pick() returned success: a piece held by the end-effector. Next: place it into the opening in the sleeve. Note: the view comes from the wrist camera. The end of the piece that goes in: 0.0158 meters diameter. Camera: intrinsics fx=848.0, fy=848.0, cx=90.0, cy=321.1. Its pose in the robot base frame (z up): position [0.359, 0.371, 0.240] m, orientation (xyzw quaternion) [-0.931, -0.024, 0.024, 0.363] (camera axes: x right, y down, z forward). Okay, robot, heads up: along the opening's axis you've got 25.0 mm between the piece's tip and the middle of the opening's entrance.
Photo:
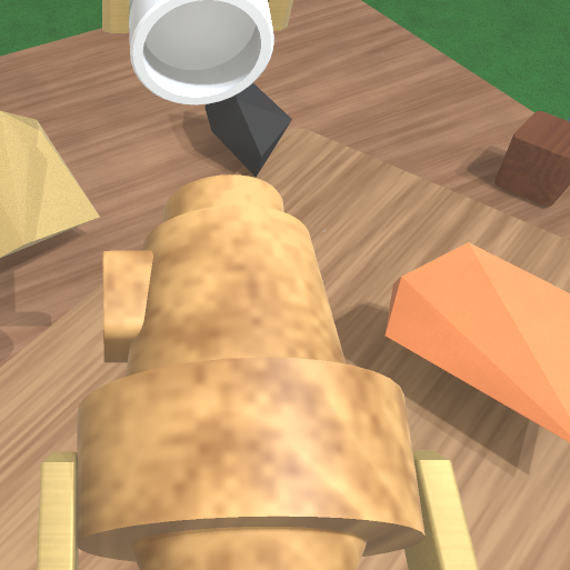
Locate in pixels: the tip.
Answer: (222, 205)
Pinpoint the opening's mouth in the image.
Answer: (201, 51)
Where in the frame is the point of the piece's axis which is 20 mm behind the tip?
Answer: (231, 345)
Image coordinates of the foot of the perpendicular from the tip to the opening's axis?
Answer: (215, 177)
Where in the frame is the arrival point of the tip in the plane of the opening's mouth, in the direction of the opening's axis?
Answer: (208, 80)
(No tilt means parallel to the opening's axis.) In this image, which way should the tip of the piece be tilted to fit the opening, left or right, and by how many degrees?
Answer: Left, 2 degrees
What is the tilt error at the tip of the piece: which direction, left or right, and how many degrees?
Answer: Right, 2°
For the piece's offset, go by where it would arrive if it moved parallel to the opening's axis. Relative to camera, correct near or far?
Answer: Near
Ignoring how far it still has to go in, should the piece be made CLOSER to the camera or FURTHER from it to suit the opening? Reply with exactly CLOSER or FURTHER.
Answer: CLOSER
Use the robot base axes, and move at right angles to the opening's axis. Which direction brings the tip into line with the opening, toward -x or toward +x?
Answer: -x
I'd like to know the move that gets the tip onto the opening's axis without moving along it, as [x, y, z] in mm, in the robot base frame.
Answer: [-1.4, -0.9, 5.3]
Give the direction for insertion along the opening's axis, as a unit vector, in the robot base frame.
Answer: [-0.05, 0.99, 0.14]
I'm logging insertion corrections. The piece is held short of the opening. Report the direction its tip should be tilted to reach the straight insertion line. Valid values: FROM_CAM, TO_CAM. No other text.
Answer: FROM_CAM
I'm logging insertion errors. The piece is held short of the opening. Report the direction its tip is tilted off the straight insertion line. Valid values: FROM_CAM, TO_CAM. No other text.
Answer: TO_CAM
